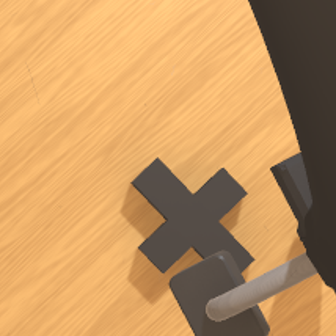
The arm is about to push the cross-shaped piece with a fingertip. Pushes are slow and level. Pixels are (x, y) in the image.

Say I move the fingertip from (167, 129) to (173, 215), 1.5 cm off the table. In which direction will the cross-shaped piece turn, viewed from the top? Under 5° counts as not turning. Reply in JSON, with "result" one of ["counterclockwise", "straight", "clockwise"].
{"result": "counterclockwise"}
